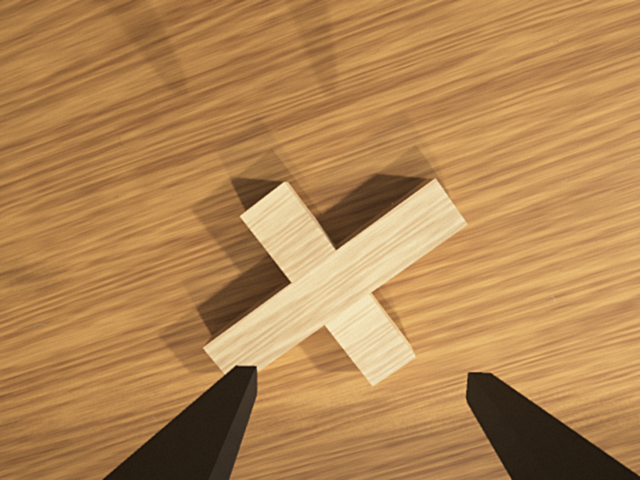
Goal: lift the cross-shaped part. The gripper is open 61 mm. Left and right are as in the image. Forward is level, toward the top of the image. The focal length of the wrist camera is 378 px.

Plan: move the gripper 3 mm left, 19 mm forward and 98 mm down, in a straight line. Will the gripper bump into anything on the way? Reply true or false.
true
